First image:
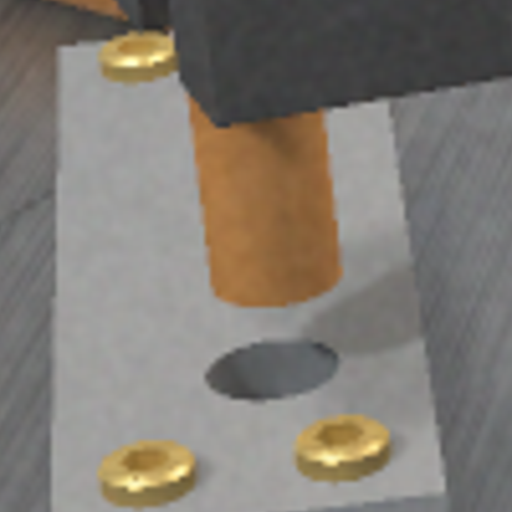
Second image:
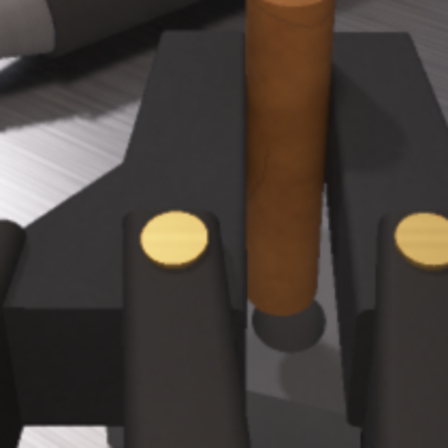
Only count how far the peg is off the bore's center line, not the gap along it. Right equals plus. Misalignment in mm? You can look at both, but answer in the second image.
-1.0 mm
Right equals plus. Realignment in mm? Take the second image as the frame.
1.0 mm
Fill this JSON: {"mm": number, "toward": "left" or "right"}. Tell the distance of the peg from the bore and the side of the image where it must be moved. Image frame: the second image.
{"mm": 1.0, "toward": "right"}
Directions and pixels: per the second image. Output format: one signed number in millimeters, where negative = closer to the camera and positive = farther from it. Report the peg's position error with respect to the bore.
-0.7
